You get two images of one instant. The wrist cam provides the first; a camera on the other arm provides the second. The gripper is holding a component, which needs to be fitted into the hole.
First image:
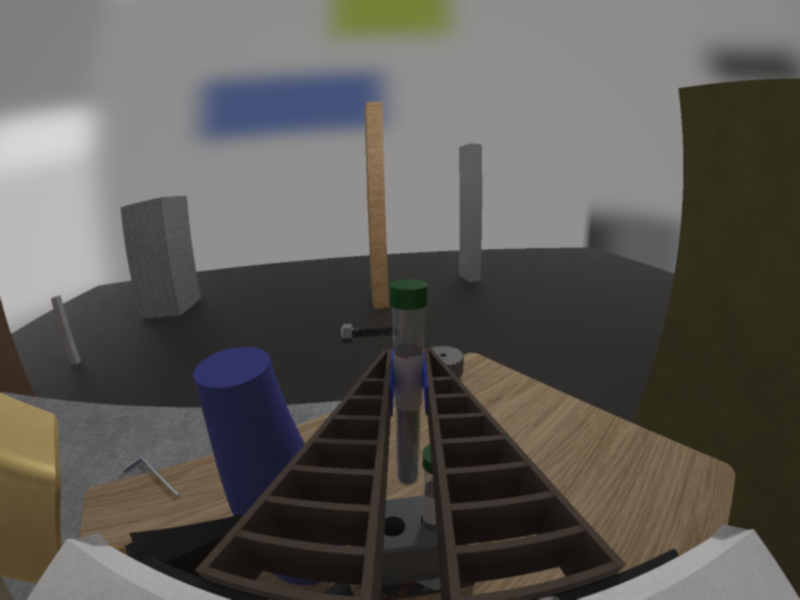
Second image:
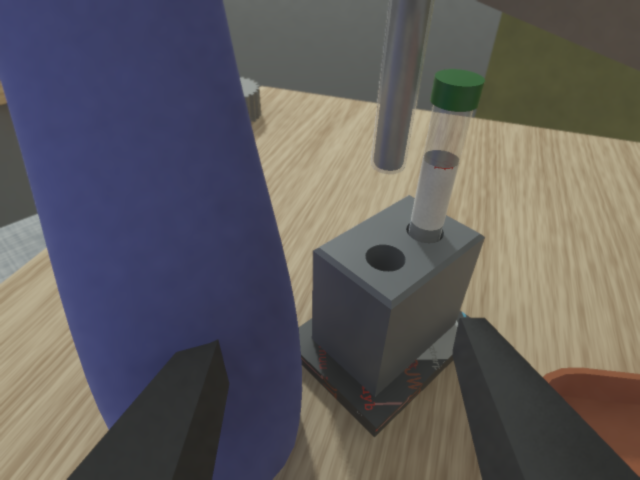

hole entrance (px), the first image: (392, 526)
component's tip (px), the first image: (407, 478)
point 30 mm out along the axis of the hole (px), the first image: (390, 493)
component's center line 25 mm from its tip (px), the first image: (408, 443)
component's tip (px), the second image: (387, 166)
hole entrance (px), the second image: (385, 257)
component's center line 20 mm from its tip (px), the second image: (396, 104)
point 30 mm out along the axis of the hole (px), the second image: (397, 179)
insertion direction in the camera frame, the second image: [-0.02, 0.77, 0.64]
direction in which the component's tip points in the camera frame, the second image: [-0.03, 0.78, 0.63]
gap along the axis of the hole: 25.3 mm
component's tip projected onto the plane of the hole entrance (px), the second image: (379, 228)
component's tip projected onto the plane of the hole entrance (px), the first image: (408, 506)
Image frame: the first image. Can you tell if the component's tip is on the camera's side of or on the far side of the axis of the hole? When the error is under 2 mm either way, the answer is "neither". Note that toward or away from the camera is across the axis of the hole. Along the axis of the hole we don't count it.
far side
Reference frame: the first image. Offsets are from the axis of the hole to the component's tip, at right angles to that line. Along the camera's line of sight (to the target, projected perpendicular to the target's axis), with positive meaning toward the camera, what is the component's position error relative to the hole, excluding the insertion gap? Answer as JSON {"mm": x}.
{"mm": -12.5}
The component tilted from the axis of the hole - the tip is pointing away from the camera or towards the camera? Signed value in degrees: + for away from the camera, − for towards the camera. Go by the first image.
0
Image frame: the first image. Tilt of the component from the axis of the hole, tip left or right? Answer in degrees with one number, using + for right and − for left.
-1
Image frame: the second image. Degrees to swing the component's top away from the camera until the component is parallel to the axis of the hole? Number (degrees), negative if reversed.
-1
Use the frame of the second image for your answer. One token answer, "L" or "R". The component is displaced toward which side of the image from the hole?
L
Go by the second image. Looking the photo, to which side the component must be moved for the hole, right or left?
Right
